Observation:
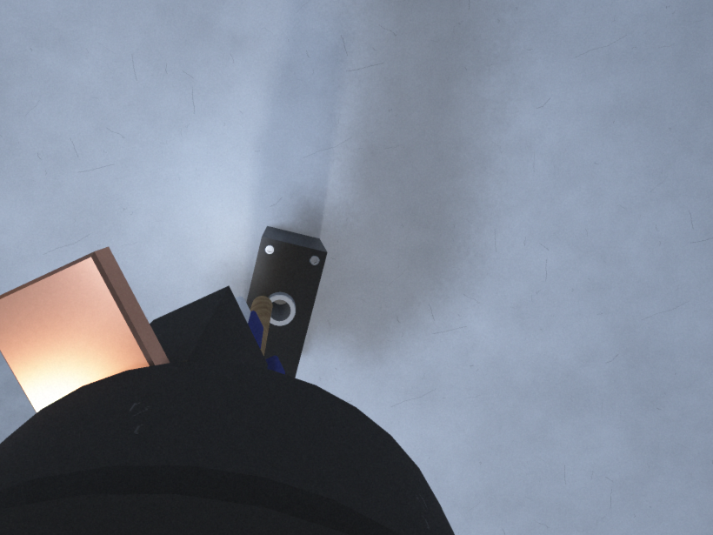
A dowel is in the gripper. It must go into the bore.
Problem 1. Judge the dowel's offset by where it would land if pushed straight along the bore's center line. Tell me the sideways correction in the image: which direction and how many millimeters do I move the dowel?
Right, 8.9 mm

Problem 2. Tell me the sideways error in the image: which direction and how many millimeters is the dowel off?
Left, 8.9 mm

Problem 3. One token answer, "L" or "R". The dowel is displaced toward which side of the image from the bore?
L

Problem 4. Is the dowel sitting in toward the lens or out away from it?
in
